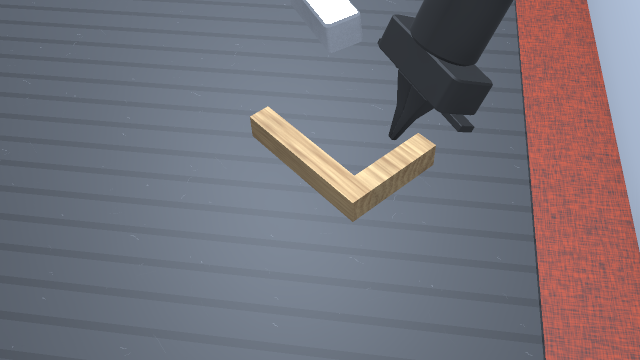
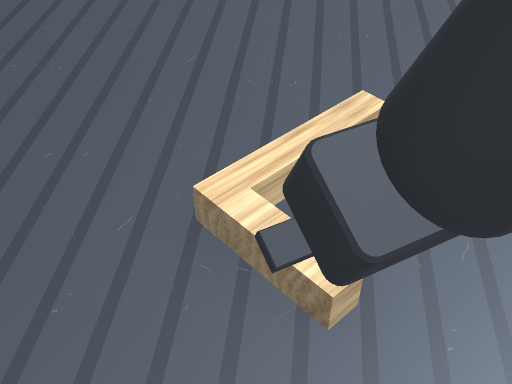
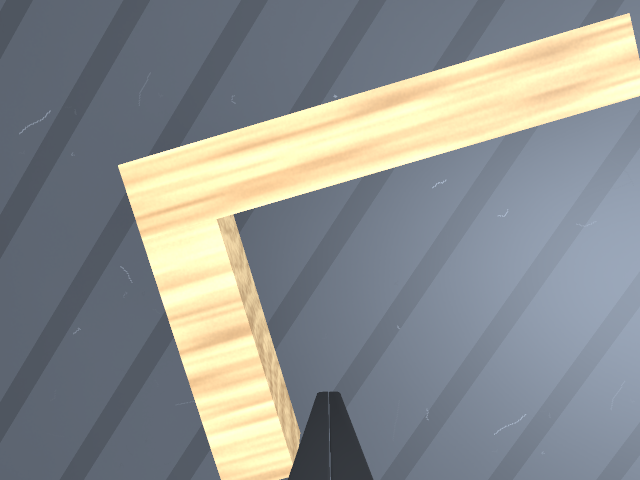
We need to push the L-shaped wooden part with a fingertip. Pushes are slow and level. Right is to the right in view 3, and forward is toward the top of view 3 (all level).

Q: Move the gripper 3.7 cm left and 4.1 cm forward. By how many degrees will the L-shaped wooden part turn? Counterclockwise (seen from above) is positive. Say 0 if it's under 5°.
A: -18
